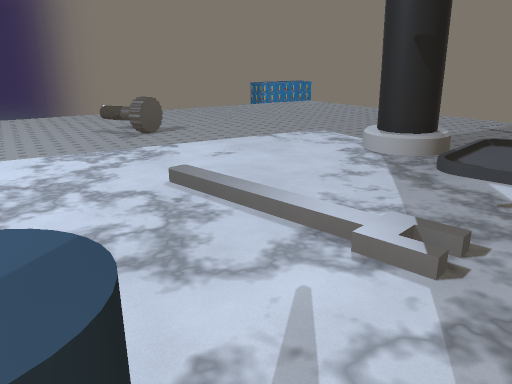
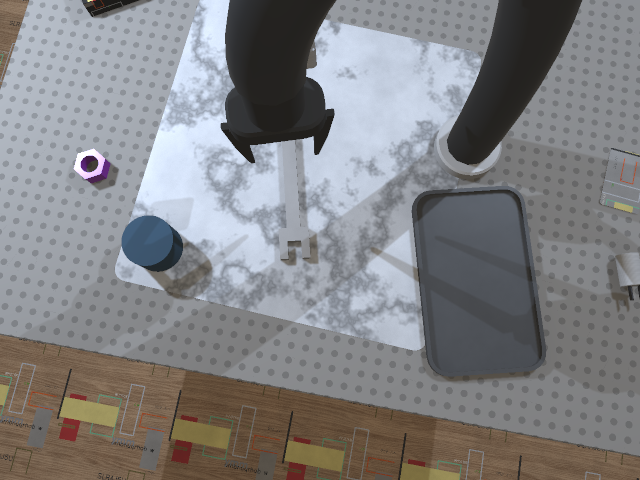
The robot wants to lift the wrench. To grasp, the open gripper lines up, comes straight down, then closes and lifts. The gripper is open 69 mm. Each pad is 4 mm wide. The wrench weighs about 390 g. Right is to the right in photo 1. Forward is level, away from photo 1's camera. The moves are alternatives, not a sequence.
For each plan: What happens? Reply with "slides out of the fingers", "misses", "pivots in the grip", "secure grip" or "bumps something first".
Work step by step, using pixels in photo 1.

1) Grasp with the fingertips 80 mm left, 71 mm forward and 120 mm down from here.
Open fingertips: (141, 183) and (211, 166)
Their height above the table: 8 mm
Way in: clear.
The fingers overlap it by 3 mm from their tips.
Width at the pads: 17 mm
Once gripped, the pads press on it head-on.
Weight: about 390 g
Center of mass: (288, 205), 106 mm horizontally from the middle of where it's gripped
That's more twist than the pads can resist.
Answer: pivots in the grip

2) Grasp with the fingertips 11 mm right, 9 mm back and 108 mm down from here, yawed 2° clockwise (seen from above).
Open fingertips: (270, 202) and (340, 176)
Their height above the table: 20 mm
Way in: clear.
Between the pads: nothing. They close 9 mm short of it.
Answer: misses

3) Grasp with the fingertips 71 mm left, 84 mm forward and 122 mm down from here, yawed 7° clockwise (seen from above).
Open fingertips: (155, 180) and (227, 165)
Their height above the table: 6 mm
Way in: clear.
The fingers overlap it by 5 mm from their tips.
Width at the pads: 17 mm
Once gripped, the pads press on it head-on.
Weight: about 390 g
Center of mass: (288, 205), 109 mm horizontally from the middle of where it's gripped
That's more twist than the pads can resist.
Answer: pivots in the grip

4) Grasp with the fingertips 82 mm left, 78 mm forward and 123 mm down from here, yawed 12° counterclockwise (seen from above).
Open fingertips: (149, 187) and (204, 166)
Their height above the table: 4 mm
Way in: clear.
The fingers overlap it by 6 mm from their tips.
Width at the pads: 19 mm
Once gripped, the pads press on it about 10° from head-on.
Weight: about 390 g
Center of mass: (288, 205), 113 mm horizontally from the middle of where it's gripped
That's more twist than the pads can resist.
Answer: pivots in the grip

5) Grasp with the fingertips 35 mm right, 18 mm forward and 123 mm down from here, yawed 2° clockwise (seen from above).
Open fingertips: (309, 211) and (365, 186)
Their height above the table: 4 mm
Way in: a finger hits the wrench at (307, 201).
Answer: bumps something first

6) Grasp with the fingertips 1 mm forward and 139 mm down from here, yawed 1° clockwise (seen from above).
Open fingertips: (251, 248) and (318, 215)
Their height above the table: -11 mm
Way in: a finger hits the table at (317, 200).
Answer: bumps something first
